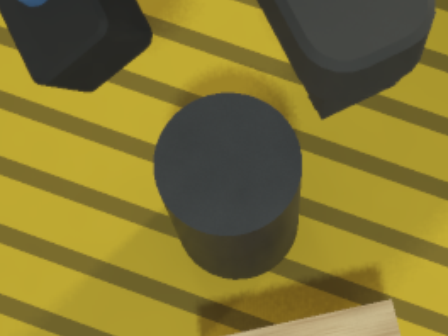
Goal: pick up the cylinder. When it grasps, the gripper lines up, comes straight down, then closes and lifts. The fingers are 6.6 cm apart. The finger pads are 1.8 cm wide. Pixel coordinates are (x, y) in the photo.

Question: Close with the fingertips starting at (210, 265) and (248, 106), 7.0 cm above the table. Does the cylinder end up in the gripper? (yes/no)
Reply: yes
